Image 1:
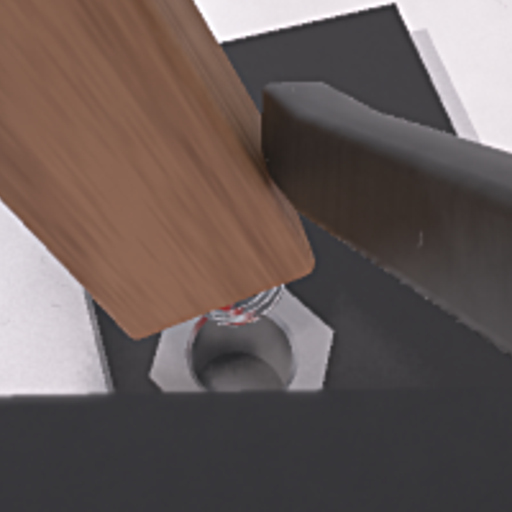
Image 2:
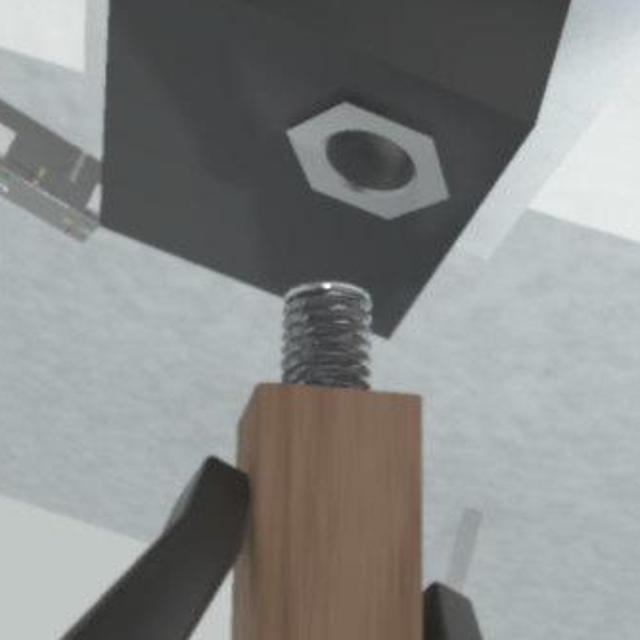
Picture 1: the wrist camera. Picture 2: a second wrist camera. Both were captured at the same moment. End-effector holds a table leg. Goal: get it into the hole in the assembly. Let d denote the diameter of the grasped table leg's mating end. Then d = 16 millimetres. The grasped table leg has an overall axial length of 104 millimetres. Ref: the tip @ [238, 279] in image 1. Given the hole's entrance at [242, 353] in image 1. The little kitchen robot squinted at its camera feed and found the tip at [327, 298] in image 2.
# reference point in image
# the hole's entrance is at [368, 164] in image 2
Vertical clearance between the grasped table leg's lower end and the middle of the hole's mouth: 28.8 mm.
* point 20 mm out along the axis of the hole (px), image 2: [336, 252]
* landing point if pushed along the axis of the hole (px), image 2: [372, 169]
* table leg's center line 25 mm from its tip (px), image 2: [325, 434]
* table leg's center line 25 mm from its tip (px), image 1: [186, 209]

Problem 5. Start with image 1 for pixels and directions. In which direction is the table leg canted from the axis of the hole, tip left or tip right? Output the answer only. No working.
right
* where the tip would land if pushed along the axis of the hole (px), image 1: [233, 350]
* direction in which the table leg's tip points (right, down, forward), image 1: [0.38, 0.52, 0.77]
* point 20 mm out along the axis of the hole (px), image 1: [245, 306]

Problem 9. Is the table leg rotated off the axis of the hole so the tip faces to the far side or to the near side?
far side

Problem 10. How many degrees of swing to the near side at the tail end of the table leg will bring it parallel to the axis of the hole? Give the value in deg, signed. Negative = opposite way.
-3
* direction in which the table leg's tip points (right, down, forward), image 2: [0.01, -0.96, 0.29]

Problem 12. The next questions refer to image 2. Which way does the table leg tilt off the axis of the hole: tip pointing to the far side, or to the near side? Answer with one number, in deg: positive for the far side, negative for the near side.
-4

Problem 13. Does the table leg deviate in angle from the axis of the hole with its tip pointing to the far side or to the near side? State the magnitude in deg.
4° to the near side

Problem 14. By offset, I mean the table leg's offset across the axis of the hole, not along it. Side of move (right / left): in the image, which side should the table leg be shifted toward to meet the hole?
Left

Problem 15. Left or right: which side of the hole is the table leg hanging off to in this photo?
right
